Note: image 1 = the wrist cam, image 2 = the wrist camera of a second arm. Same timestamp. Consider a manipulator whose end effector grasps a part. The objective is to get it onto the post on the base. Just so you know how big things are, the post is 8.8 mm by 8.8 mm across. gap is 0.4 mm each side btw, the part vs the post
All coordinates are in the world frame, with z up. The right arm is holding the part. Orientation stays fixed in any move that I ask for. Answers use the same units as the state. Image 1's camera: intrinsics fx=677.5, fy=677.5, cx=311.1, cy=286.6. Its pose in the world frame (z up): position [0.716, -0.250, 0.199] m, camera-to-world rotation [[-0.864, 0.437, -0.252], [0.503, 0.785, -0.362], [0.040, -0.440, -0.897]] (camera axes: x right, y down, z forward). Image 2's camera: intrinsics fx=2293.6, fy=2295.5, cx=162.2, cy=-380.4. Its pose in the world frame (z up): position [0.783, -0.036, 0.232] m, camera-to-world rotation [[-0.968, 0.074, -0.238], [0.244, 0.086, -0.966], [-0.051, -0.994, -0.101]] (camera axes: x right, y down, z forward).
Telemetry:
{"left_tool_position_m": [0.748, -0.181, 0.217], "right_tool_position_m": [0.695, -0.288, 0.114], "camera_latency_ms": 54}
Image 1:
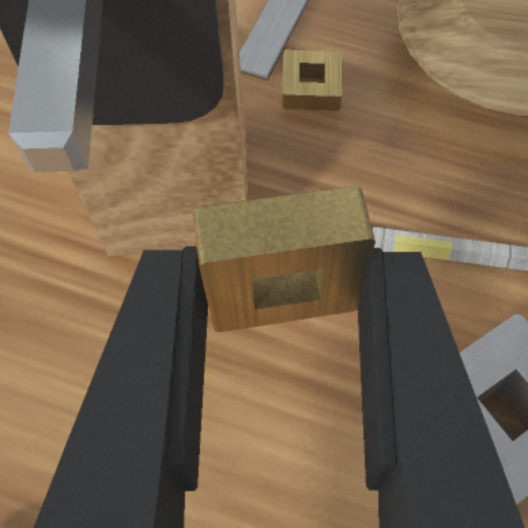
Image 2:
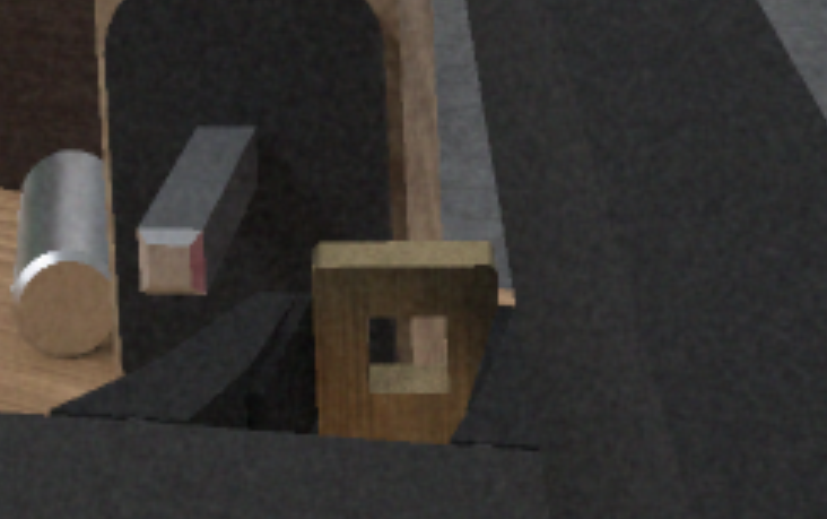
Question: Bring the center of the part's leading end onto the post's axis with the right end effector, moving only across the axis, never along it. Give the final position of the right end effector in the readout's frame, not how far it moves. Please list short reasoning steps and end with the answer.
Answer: Now at [0.695, -0.288, 0.114]
Move by [0.029, -0.014, 0.001]
x: 0.695 + 0.029 = 0.724
y: -0.288 - 0.014 = -0.302
z: 0.114 + 0.001 = 0.115
=> [0.724, -0.302, 0.115]
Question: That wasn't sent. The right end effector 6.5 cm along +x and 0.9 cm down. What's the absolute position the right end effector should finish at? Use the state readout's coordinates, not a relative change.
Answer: [0.760, -0.288, 0.105]
